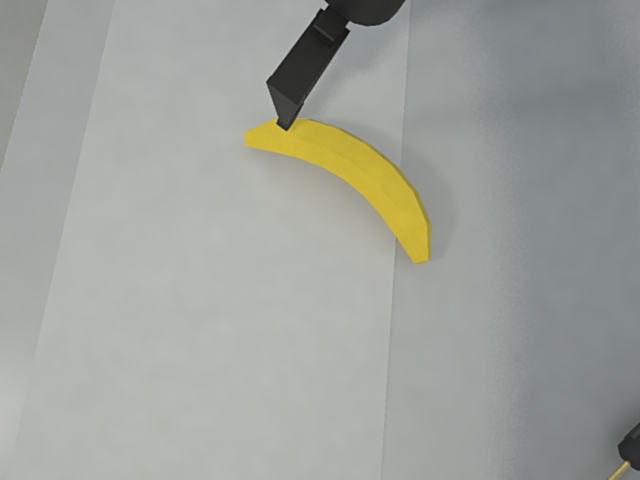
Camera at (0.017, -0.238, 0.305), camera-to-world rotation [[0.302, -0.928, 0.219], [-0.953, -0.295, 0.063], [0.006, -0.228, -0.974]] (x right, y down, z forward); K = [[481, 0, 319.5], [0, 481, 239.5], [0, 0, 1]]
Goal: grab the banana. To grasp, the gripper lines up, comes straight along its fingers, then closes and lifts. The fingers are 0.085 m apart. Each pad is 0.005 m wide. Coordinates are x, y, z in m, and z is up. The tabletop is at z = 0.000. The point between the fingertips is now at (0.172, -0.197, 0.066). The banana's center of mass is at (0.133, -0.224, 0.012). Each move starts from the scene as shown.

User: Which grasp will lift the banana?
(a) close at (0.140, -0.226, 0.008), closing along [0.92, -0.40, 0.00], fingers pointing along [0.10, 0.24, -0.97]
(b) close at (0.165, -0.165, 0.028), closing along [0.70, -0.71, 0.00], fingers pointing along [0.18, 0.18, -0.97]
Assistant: (a)
